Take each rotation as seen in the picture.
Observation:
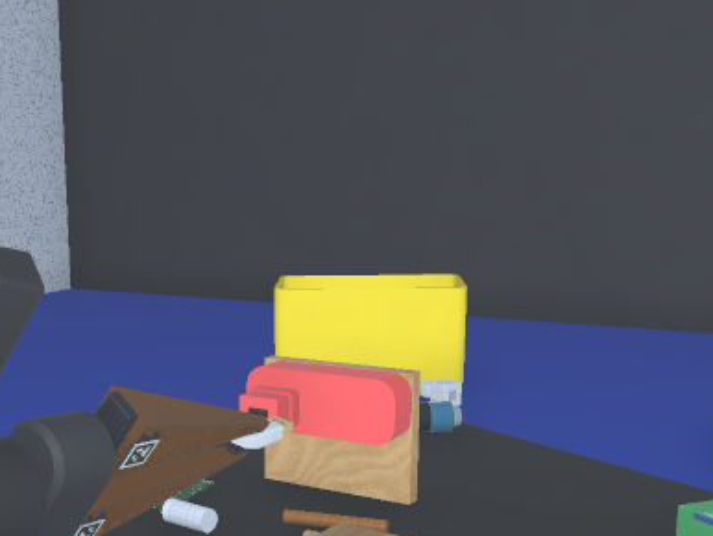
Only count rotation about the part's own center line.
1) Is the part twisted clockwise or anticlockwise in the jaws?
anticlockwise

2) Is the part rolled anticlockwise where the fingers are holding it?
yes
